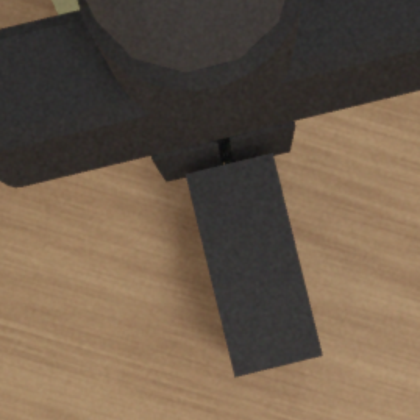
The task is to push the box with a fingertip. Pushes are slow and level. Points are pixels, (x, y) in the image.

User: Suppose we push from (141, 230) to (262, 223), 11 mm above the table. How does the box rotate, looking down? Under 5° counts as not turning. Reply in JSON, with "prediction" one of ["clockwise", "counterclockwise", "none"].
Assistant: {"prediction": "clockwise"}
